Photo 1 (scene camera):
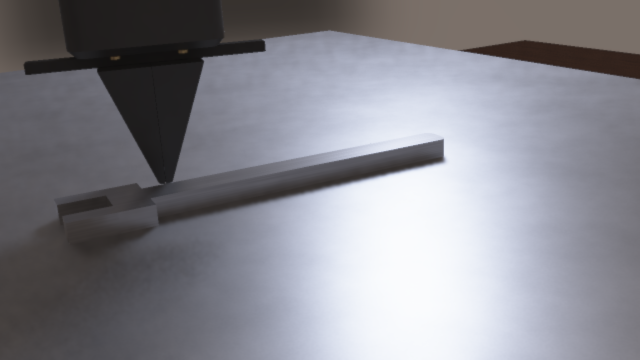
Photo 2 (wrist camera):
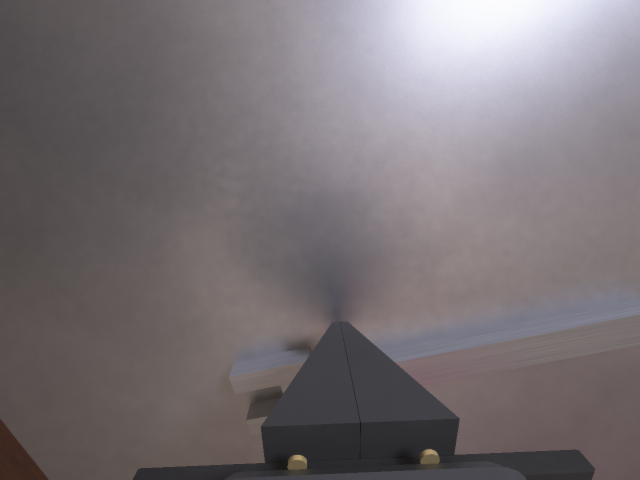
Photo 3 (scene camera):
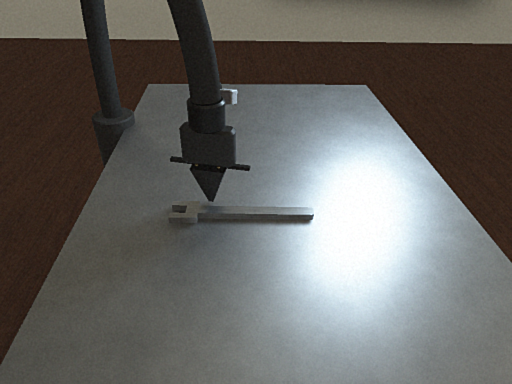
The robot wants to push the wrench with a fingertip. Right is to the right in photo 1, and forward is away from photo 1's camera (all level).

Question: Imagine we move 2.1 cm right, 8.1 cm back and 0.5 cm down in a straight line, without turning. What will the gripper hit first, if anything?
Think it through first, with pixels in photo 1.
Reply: Path of the gripper's tip: [165, 181] to [178, 244]
Height above the table: 0.5 cm to 0.1 cm
After 1.6 cm, a finger hits the wrench at [177, 182].
Answer: The wrench
